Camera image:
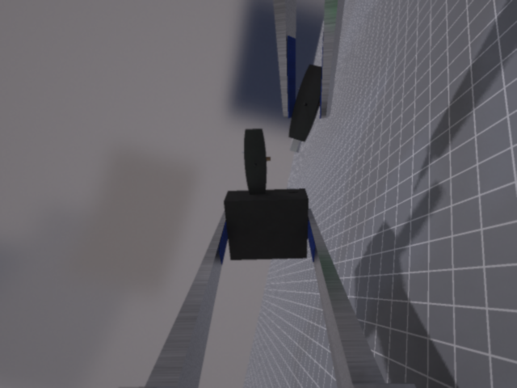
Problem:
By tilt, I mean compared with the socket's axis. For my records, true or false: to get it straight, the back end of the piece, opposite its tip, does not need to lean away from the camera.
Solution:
True
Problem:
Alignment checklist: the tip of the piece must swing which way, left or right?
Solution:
right
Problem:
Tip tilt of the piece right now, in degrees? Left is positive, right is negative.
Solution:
+17°
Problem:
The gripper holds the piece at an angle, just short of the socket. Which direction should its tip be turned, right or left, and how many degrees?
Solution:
Right, 17 degrees
